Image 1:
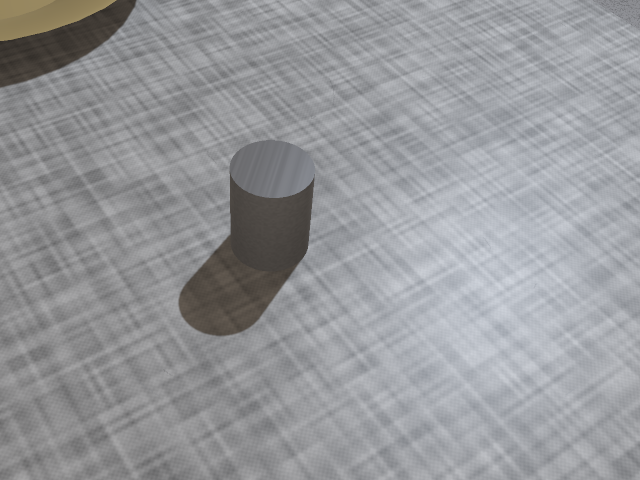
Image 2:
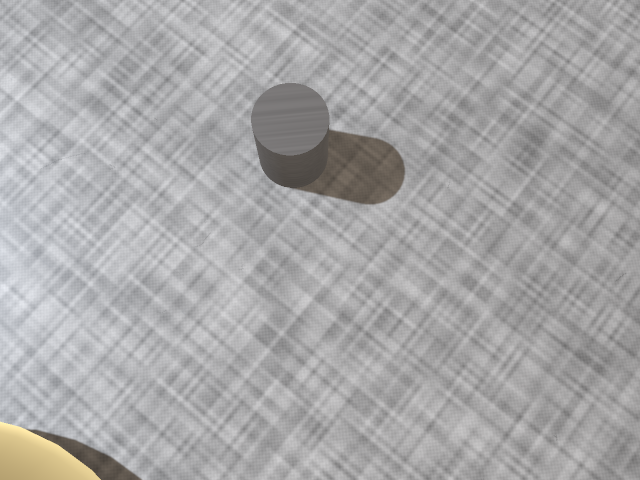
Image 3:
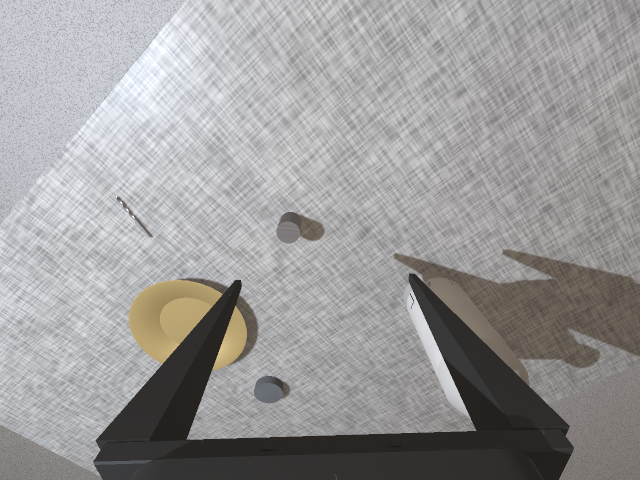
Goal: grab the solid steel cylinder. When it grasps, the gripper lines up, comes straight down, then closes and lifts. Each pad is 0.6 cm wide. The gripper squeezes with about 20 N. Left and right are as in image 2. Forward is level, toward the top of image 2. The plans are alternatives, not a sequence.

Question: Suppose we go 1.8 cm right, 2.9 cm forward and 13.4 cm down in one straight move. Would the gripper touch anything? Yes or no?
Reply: No

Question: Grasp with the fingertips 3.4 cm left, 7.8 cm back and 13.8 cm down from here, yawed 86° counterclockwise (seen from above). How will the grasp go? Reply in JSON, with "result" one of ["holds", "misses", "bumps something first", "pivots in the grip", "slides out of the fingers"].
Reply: {"result": "bumps something first"}

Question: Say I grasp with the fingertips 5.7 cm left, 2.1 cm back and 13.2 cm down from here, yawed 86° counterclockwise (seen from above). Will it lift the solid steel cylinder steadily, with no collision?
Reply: No

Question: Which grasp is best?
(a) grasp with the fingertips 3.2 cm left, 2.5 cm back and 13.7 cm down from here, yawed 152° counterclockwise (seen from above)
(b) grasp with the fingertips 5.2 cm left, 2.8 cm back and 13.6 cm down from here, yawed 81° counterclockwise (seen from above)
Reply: (a)

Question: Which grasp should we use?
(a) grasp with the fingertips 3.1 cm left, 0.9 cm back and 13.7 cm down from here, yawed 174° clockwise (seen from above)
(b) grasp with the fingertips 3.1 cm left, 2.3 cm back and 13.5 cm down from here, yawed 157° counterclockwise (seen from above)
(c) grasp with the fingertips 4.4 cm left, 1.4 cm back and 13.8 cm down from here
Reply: (b)

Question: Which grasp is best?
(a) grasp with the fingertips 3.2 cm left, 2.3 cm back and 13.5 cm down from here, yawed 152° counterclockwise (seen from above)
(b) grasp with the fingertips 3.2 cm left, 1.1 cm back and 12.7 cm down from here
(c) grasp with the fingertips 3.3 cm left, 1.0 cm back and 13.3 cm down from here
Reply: (a)
